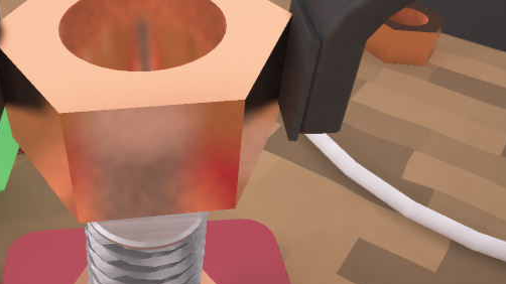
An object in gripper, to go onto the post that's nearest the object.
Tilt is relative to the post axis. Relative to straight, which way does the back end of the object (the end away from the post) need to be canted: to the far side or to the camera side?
Far side

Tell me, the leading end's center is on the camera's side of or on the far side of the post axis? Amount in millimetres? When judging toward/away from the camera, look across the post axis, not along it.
Camera's side, 2.2 mm

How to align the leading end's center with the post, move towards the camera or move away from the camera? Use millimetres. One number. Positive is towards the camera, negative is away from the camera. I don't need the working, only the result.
-2.2

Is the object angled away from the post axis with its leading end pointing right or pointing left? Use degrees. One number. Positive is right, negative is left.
+2.9

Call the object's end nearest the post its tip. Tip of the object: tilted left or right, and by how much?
Right by 2.9°

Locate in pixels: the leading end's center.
(148, 128)

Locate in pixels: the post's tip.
(146, 198)

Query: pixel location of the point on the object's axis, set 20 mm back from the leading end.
(143, 25)

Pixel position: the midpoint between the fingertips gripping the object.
(144, 113)

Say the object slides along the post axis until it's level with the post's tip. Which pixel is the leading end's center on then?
(147, 206)
